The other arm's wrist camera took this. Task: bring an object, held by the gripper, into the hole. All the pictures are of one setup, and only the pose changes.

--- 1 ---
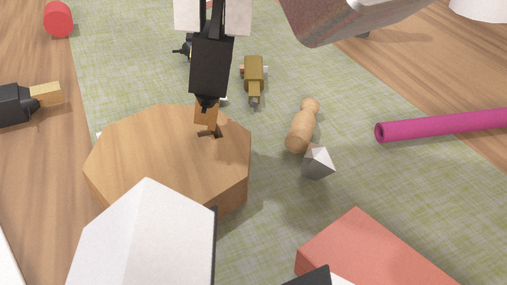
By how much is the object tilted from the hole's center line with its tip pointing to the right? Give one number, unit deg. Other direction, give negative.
-9.1
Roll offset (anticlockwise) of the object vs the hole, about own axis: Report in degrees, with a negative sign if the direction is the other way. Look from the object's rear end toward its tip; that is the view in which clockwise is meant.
-21.6
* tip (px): (205, 123)
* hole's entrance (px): (209, 132)
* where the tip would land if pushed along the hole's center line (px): (205, 130)
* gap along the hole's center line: 5.3 mm

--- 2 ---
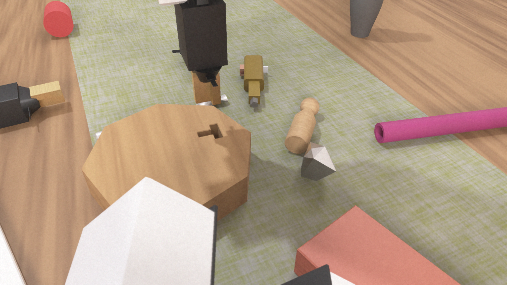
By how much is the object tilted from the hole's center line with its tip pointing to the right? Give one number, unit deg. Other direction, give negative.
0.0
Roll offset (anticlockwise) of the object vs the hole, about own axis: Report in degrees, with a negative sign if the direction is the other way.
0.0
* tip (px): (206, 99)
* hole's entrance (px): (209, 132)
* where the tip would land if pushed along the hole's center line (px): (209, 132)
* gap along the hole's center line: 22.5 mm

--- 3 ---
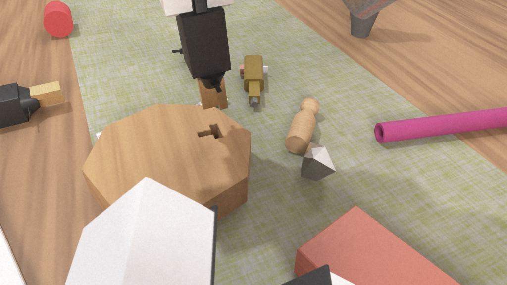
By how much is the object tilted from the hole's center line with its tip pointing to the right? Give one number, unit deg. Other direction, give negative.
4.5
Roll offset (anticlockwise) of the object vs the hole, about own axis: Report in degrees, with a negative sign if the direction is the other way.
-0.2
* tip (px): (213, 105)
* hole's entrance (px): (209, 132)
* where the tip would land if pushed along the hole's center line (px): (215, 132)
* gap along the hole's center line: 18.9 mm

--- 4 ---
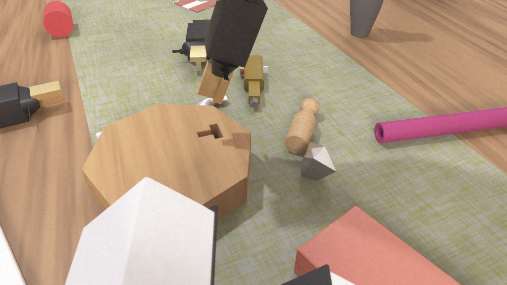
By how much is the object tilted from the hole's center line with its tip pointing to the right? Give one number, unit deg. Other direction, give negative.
-20.9
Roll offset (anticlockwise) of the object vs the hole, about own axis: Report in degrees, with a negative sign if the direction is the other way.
-11.4
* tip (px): (208, 95)
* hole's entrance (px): (209, 132)
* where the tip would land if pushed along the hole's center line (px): (211, 133)
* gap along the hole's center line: 26.1 mm

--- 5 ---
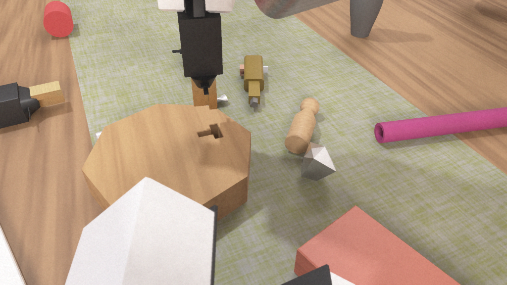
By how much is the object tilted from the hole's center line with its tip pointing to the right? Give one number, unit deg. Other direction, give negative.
-0.3
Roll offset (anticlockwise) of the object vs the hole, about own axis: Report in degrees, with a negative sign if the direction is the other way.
-9.1
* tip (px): (204, 103)
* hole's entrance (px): (209, 132)
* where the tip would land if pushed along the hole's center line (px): (206, 125)
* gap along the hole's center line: 15.6 mm

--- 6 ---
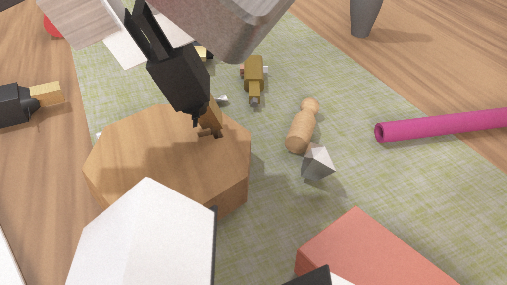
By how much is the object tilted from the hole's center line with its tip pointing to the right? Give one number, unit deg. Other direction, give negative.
21.1
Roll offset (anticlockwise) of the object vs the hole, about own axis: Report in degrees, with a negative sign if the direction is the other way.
-16.7
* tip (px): (212, 124)
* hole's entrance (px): (209, 132)
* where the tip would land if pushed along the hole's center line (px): (213, 129)
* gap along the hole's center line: 3.7 mm

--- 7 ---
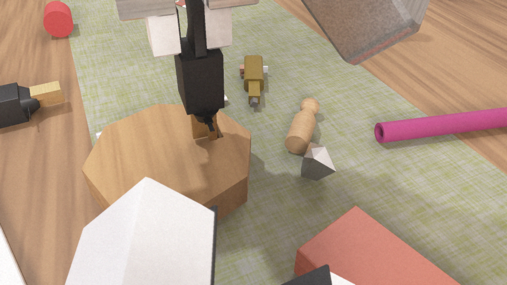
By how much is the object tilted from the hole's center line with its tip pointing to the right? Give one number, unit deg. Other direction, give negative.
-0.8
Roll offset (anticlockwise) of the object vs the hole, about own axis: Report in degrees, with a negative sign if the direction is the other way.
0.0
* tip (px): (203, 134)
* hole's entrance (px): (209, 132)
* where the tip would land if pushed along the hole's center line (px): (203, 138)
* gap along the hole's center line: 2.9 mm

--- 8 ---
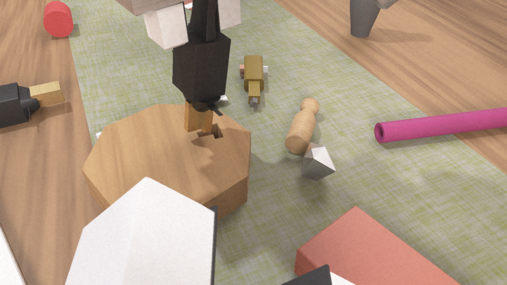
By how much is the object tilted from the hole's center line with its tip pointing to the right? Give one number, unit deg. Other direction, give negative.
-7.9
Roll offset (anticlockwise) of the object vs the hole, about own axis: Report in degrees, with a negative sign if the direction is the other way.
17.0
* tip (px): (195, 128)
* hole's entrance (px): (209, 132)
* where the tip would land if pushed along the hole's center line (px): (196, 136)
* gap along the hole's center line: 6.3 mm
